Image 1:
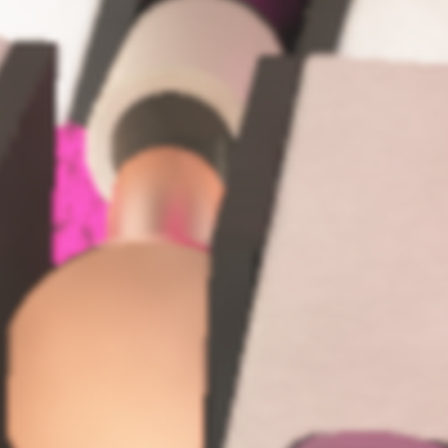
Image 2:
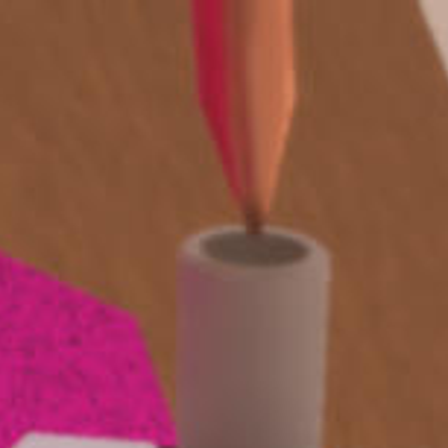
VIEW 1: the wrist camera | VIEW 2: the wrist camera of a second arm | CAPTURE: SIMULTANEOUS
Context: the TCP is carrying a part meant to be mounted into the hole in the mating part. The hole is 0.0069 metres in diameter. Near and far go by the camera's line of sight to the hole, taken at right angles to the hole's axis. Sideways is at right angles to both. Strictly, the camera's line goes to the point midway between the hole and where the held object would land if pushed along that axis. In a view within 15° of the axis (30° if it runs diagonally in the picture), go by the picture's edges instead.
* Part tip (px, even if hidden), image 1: x=170, y=161
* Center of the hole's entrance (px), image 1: x=172, y=152
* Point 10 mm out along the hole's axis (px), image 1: x=148, y=214
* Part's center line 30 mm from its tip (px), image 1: x=155, y=328
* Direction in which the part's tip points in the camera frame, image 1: [-0.06, -0.33, 0.94]
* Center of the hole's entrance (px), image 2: x=254, y=248
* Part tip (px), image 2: x=254, y=234
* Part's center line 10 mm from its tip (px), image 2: x=245, y=76
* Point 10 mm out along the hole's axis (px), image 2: x=259, y=86
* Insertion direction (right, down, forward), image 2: [-0.08, 0.85, 0.52]
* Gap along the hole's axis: 0.8 mm
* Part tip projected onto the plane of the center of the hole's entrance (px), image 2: x=254, y=247
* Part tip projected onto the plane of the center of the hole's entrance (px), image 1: x=172, y=156
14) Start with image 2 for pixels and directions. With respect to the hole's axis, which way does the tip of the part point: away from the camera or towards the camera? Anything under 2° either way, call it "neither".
Away
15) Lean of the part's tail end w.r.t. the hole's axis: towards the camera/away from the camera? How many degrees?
Towards, 5°
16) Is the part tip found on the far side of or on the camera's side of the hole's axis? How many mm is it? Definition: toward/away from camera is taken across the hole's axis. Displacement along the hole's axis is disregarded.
Far side, 0.3 mm
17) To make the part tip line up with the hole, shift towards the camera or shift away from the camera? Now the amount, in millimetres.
Towards, 0.3 mm
